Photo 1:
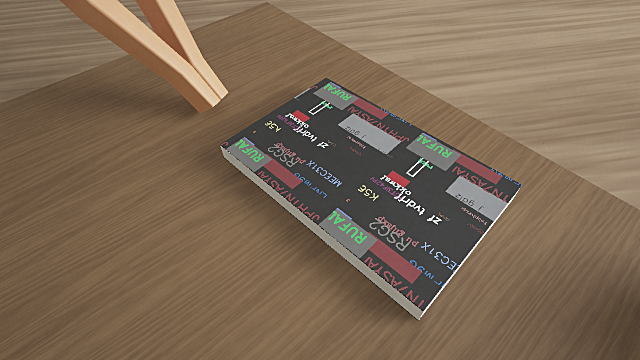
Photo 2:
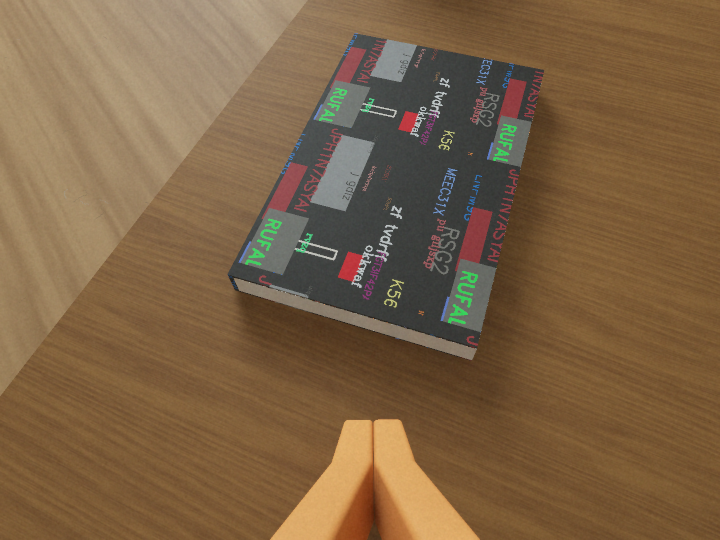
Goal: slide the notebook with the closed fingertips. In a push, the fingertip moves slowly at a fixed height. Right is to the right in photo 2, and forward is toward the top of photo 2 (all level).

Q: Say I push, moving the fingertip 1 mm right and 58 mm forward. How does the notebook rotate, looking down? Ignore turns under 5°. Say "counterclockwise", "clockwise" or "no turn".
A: no turn

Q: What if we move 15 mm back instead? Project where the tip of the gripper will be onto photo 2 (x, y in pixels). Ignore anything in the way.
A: (374, 501)

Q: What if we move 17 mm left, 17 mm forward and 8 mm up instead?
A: (318, 386)

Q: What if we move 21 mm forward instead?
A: (372, 380)

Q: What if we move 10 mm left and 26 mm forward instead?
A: (341, 366)

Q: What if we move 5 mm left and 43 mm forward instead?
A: (355, 317)

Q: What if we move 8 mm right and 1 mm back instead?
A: (400, 451)
